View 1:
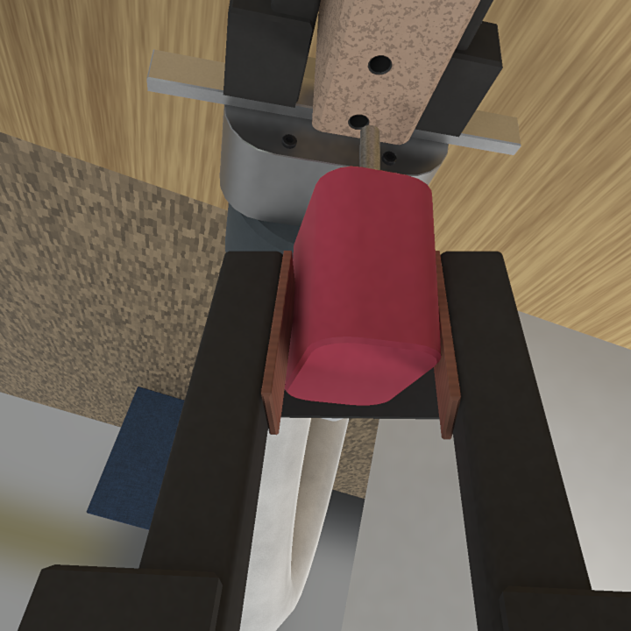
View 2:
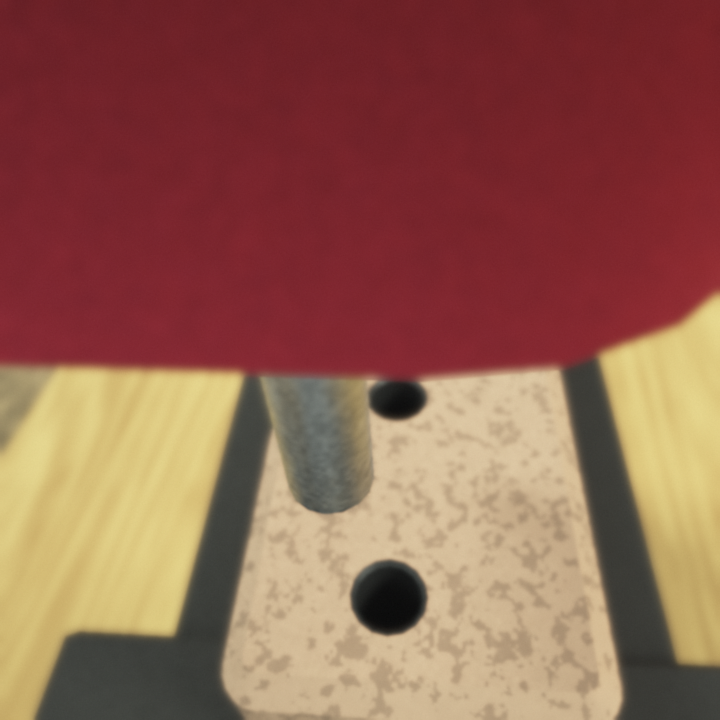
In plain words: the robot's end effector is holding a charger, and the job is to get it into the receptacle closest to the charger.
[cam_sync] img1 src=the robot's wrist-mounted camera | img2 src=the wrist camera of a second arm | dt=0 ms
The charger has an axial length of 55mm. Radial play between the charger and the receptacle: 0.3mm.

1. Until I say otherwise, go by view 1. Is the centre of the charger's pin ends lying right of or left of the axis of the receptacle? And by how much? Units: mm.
Left, 3 mm

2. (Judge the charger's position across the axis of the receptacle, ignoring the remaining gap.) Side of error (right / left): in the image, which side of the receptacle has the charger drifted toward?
Left

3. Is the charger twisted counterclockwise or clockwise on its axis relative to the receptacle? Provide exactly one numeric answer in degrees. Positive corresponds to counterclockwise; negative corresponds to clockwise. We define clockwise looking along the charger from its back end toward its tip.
-1.3

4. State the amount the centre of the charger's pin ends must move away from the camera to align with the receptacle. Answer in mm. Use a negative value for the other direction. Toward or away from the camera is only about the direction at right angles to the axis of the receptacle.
-1

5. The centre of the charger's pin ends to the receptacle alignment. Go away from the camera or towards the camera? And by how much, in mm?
Towards, 1 mm

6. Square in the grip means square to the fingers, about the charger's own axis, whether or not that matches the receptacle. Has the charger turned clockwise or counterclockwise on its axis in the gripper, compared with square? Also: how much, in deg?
Clockwise, 16.5 degrees
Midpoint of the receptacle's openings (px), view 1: (368, 95)
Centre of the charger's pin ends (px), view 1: (357, 157)
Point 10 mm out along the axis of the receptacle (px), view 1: (368, 126)
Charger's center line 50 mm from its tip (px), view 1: (355, 354)
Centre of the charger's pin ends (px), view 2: (351, 347)
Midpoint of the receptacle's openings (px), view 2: (393, 484)
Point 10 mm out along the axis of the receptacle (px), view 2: (390, 408)
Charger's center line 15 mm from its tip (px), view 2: (328, 108)
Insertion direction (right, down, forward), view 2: [0.06, 0.70, 0.72]
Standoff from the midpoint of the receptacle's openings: 18 mm
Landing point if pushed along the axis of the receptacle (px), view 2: (367, 505)
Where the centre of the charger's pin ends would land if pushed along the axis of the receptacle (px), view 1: (358, 100)

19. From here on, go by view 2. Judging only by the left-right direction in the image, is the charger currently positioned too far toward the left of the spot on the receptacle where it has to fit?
Yes
